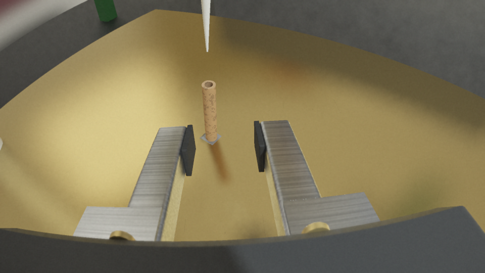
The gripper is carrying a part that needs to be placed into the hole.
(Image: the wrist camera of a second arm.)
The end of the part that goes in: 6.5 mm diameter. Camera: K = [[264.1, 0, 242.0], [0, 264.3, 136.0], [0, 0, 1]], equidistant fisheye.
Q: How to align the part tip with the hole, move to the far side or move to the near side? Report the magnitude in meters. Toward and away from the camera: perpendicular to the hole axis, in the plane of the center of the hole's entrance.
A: far side, 0.0002 m
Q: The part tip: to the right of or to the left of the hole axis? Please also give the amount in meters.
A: 0.0000 m
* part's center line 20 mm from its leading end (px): [206, 26]
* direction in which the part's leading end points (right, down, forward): [-0.05, 0.64, 0.77]
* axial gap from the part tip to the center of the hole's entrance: 0.0312 m
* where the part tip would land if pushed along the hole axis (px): [208, 84]
